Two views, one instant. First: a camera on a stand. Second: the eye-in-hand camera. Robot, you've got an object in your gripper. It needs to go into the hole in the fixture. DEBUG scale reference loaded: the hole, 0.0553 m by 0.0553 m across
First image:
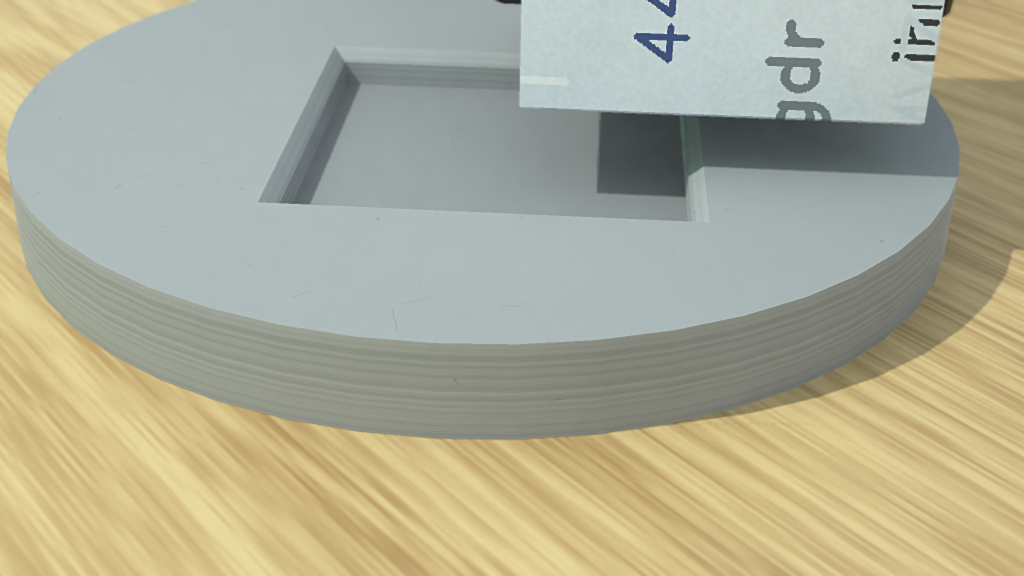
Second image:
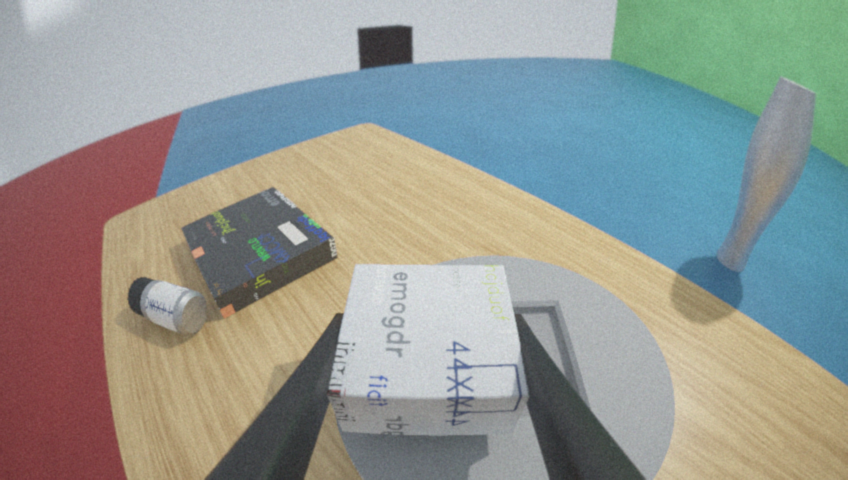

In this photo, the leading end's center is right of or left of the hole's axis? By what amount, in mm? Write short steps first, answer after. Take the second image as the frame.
Leading end at (428,367), hole at (505,353)
Gap along the axis ≈ 8.7 mm
Pushed straight in, it lands at (428,379)
Its miss has a component of 72.8 px left
Scale that way ≈ 2.57 px/mm
Offset = 72.8 / 2.57 = 28.3 mm
Final answer: left, 28.3 mm
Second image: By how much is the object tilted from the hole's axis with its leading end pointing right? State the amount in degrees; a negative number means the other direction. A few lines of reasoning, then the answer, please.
Leading end at (428,367)
20 mm back along its center line: (428,332)
If it were straight, that would be at (428,332)
The difference has a component of 0.0 px left
At about 3.11 px/mm, that's 0.0 / 3.11 = 0.0 mm
Its back end leans asin(0.0 / 20) = 0° that way
Final answer: 0
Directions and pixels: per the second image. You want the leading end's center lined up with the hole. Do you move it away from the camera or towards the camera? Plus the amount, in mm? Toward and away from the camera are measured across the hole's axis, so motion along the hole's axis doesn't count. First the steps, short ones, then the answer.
The second image: leading end at (428,367), hole at (505,353)
The first image: leading end at (710,47), hole at (499,123)
Let g be the gap along the axis, d the offset away from the second image's camera, and s the offset to the right in the second image
s ≈ -28.3 mm
In the second image it looks -11.8 mm out along the axis: 0.61 g + 0.79 d + 0.12 s = -11.8
In the first image it looks 11.8 mm out along the axis: 0.92 g - 0.38 d + 0.1 s = 11.8
Solving: g = 8.7 mm, d = -17.4 mm
Final answer: away, 17.4 mm
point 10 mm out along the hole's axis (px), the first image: (499,59)
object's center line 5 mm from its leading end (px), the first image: (713,15)
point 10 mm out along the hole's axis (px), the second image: (509,338)
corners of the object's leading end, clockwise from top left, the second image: (362,310), (495,311), (512,433), (342,431)
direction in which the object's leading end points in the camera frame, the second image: [0.00, 0.80, 0.60]
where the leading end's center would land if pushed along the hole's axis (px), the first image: (705,101)
